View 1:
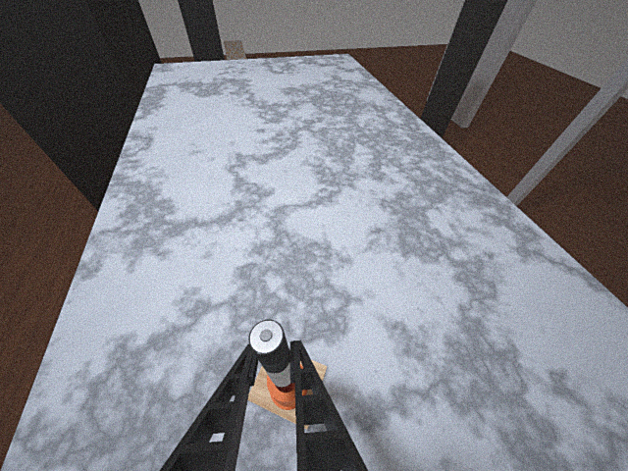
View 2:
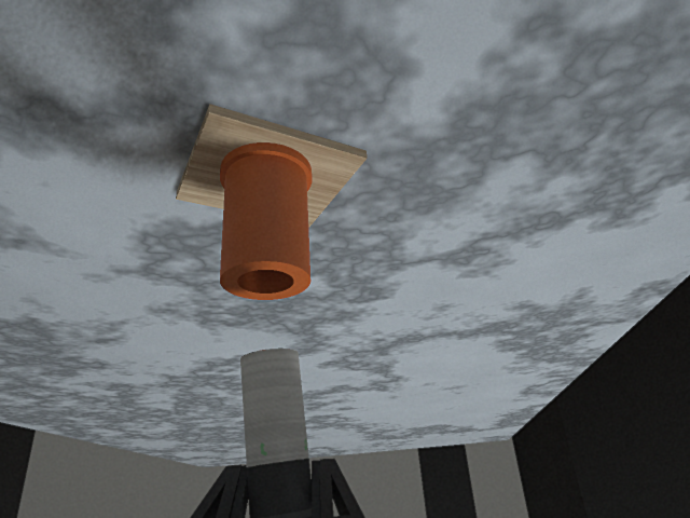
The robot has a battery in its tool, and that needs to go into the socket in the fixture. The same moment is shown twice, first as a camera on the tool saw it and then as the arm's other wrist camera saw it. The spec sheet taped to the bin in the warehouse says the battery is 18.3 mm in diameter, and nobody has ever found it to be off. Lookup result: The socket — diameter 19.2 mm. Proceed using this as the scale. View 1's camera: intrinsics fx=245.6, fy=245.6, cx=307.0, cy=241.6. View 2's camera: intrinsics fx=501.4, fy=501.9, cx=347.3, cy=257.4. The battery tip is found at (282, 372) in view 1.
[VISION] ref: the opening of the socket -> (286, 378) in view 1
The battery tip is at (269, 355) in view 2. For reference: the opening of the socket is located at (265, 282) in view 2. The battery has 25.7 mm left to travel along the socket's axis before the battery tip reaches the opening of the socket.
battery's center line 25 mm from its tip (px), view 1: (277, 361)
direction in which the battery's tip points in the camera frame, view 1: [0.06, 0.68, 0.74]
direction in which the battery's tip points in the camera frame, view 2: [-0.14, -0.91, 0.38]
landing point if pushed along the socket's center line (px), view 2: (269, 282)
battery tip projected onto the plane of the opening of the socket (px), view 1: (284, 378)

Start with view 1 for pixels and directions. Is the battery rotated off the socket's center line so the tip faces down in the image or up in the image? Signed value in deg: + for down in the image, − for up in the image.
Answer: 4

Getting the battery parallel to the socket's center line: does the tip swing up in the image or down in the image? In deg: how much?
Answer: up, 4°
